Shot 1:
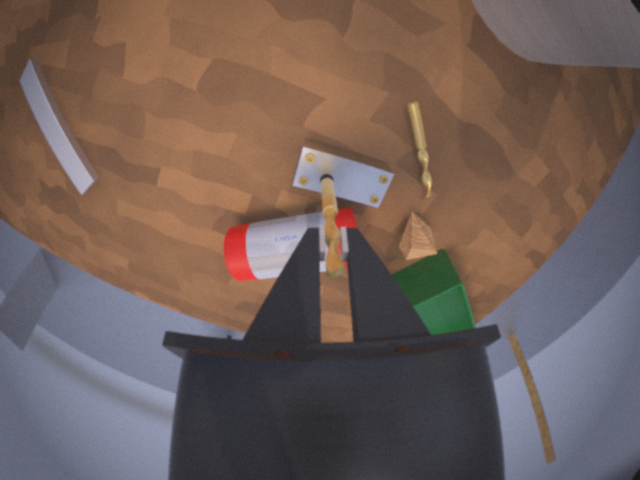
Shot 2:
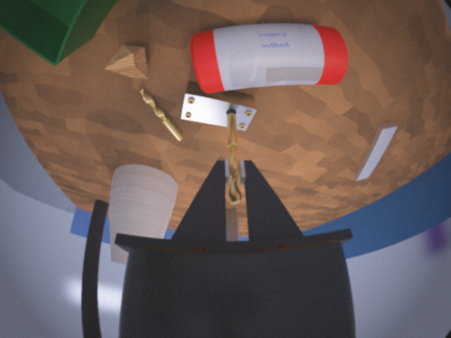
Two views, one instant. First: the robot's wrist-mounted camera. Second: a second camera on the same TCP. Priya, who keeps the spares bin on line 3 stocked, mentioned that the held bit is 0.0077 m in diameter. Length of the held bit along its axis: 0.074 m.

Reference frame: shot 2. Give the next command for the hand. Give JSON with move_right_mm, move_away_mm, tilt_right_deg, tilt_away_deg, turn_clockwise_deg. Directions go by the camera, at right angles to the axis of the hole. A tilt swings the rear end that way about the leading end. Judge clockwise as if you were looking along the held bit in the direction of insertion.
{"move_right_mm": 0.0, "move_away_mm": 0.0, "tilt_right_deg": 0, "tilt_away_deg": 0, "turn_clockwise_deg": 0}
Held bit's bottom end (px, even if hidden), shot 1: (327, 183)
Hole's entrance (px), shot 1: (326, 180)
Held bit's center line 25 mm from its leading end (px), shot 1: (329, 204)
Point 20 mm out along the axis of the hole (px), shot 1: (328, 195)
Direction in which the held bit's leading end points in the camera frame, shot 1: [0.00, -0.63, 0.77]
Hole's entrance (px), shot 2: (231, 112)
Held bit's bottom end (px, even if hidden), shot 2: (231, 116)
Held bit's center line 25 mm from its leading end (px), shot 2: (232, 138)
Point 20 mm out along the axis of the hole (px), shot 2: (232, 129)
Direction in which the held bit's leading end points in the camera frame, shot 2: [0.00, -0.85, 0.53]
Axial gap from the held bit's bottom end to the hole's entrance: 4.5 mm
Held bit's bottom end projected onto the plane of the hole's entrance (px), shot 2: (231, 112)
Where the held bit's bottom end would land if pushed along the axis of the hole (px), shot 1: (326, 180)
